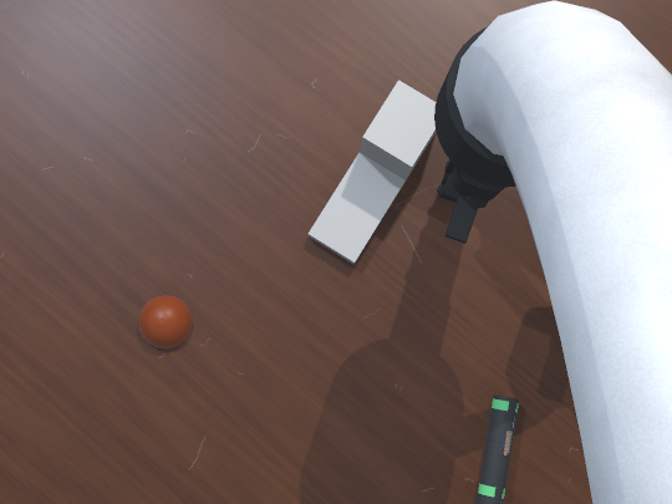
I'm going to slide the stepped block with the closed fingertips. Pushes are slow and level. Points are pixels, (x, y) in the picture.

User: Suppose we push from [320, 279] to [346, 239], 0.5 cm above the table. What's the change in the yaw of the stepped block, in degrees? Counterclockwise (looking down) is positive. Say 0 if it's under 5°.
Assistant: 0
